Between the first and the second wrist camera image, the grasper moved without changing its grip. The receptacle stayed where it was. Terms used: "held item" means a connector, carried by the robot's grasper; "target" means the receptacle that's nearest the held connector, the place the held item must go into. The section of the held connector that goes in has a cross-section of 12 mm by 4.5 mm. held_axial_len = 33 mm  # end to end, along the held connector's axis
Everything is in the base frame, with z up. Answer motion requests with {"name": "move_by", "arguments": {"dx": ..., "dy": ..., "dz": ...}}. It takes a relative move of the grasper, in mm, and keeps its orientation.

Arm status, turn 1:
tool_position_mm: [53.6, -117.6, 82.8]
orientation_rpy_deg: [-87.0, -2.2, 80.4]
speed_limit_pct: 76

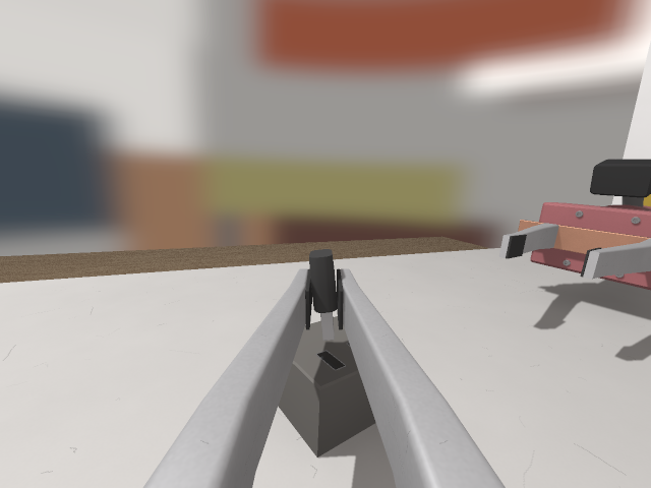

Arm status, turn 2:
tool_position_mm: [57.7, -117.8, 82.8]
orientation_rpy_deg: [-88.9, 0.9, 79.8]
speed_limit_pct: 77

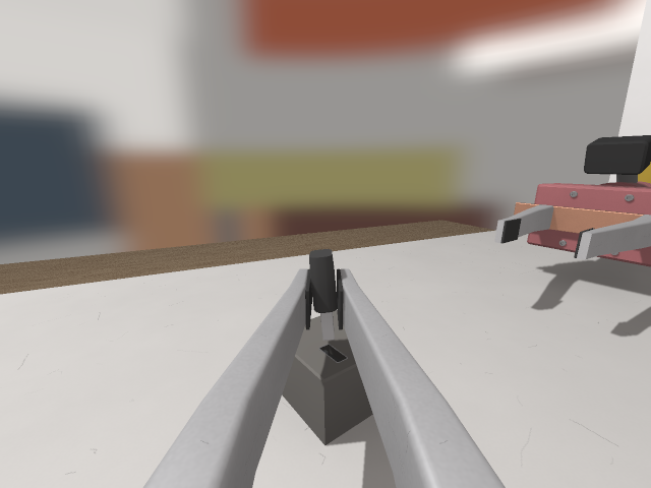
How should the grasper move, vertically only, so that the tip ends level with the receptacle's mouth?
{"name": "move_by", "arguments": {"dx": 0.0, "dy": 0.0, "dz": -8.8}}
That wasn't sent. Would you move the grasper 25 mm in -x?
{"name": "move_by", "arguments": {"dx": -25.0, "dy": 0.0, "dz": 0.0}}
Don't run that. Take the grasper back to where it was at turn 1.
{"name": "move_by", "arguments": {"dx": -4.1, "dy": 0.2, "dz": 0.0}}
